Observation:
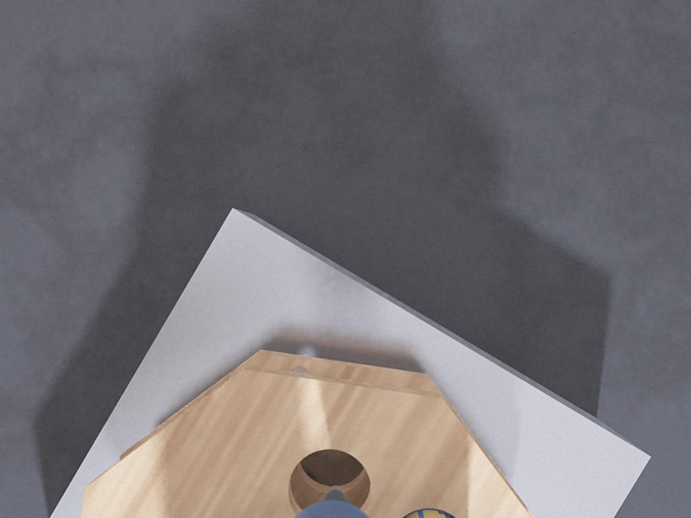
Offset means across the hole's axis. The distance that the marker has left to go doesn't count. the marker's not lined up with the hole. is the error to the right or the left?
to the right
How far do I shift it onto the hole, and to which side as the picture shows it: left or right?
1 mm to the left
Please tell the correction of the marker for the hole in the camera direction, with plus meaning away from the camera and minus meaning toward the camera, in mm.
+2 mm
